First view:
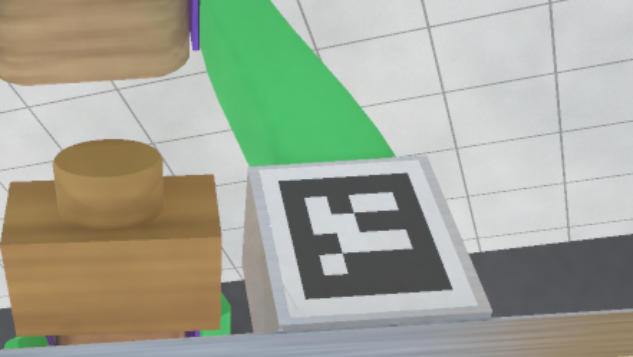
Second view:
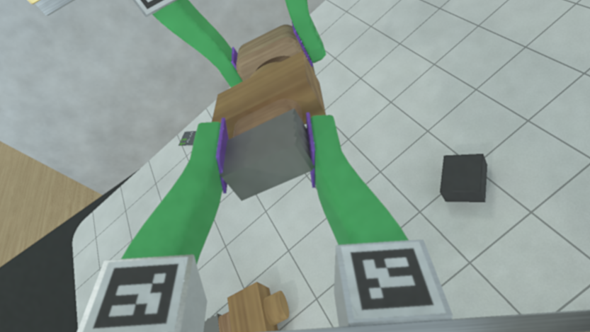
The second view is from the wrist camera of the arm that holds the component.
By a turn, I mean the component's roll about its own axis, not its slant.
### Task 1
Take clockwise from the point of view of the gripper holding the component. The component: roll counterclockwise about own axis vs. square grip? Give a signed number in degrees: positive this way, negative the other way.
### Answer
25
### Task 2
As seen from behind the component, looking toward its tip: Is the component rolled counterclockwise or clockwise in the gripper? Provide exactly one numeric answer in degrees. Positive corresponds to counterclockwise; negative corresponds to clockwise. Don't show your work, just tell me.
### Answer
25
